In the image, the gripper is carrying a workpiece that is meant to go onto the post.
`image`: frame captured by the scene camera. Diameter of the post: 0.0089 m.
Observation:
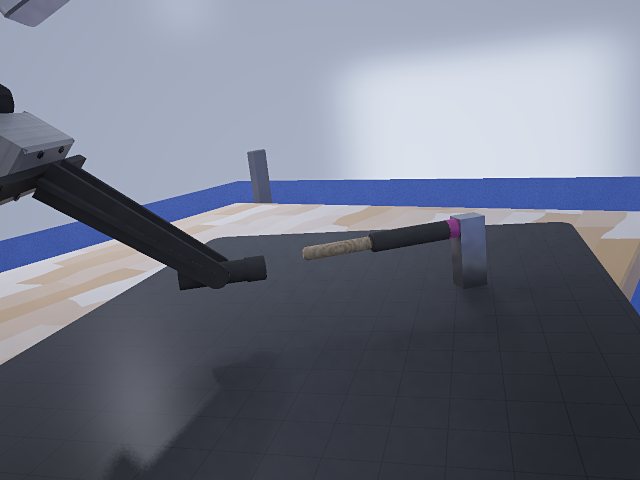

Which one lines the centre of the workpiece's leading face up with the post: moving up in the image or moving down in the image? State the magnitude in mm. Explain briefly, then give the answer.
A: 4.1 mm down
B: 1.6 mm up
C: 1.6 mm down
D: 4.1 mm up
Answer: Leading end at (264, 267), post at (303, 254)
Gap along the axis ≈ 25.9 mm
Pushed straight on, it lands at (303, 260)
Its miss has a component of 6.2 px down in the image
Scale that way ≈ 1.53 px/mm
Offset = 6.2 / 1.53 = 4.1 mm
Answer: D
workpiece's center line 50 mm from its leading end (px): (185, 278)
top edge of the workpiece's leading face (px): (263, 255)
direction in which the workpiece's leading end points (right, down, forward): [0.97, -0.13, 0.21]
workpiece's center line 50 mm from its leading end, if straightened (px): (185, 281)
